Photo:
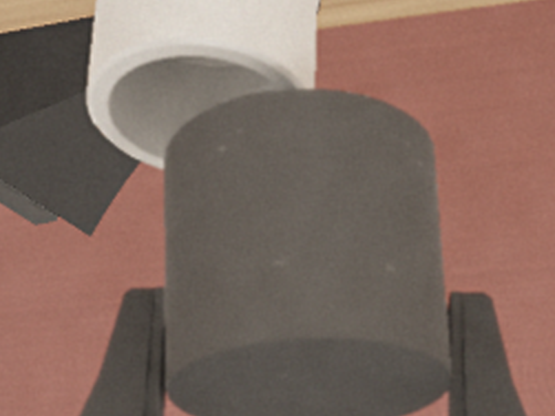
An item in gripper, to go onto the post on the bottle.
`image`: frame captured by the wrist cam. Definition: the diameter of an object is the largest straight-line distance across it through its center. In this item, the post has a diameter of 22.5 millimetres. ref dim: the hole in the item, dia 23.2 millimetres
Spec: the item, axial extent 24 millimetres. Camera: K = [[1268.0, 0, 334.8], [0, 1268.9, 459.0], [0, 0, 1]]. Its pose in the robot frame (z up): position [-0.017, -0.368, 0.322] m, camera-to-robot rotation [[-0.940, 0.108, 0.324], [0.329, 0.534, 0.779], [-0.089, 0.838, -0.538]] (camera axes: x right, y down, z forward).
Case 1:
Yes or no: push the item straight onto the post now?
No. Swing the item's back end 4° left and 4° toward the camera, pivoting on its leading end. Move the item 10 mm left and 1 mm toward the camera. Then push it straight on.
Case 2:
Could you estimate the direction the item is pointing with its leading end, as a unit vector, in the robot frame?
[0.03, -0.32, -0.95]
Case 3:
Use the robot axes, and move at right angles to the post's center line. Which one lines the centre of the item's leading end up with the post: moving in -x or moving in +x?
+x
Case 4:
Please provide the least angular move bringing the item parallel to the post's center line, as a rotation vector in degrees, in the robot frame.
[6, 2, 0]
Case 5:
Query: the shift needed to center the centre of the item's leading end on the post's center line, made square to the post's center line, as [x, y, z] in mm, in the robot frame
[8.7, -5.1, 1.1]
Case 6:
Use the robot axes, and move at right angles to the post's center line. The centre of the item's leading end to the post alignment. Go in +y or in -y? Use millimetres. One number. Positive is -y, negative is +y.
+5
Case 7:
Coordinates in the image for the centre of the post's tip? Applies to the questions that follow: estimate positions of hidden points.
(200, 115)
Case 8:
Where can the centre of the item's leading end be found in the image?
(299, 161)
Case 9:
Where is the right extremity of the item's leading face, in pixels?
(432, 161)
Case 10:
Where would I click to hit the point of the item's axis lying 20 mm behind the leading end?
(307, 348)
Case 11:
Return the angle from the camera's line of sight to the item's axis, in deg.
61°
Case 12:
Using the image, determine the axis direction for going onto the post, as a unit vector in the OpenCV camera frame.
[0.02, -0.94, 0.35]
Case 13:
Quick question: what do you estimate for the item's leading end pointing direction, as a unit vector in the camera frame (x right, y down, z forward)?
[-0.05, -0.96, 0.27]
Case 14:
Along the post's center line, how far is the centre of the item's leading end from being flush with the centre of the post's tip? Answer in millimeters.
4 mm
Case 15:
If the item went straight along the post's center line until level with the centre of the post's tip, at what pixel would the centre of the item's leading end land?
(300, 128)
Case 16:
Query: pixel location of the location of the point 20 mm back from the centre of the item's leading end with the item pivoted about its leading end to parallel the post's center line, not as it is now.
(294, 341)
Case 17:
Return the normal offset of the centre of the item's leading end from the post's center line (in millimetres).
10 mm
